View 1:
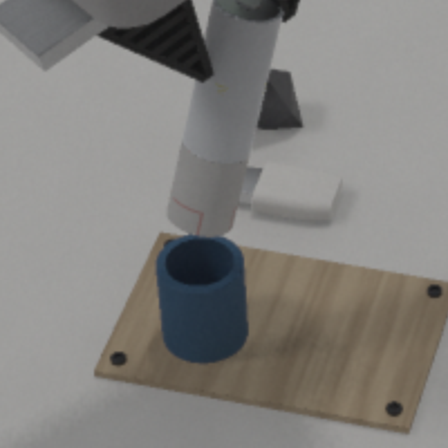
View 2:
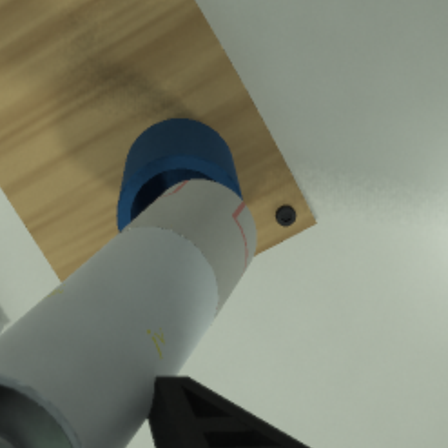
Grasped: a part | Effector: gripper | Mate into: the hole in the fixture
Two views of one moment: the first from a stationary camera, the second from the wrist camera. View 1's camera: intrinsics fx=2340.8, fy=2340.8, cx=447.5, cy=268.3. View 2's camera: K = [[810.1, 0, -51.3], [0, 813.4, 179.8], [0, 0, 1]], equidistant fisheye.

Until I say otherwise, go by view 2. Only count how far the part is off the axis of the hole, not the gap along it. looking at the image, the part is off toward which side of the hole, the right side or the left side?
the right side

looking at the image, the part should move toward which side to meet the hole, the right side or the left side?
the left side

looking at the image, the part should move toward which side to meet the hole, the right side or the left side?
the left side

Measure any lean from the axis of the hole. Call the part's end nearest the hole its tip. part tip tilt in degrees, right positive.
18

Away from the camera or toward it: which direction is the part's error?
Toward the camera.
